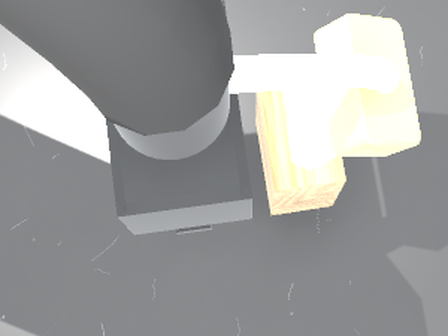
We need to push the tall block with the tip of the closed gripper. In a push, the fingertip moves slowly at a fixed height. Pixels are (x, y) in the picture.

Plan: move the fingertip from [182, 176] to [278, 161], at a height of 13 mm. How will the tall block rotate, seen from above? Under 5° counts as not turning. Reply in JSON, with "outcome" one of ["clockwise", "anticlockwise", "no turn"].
{"outcome": "no turn"}

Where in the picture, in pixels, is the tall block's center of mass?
[297, 148]
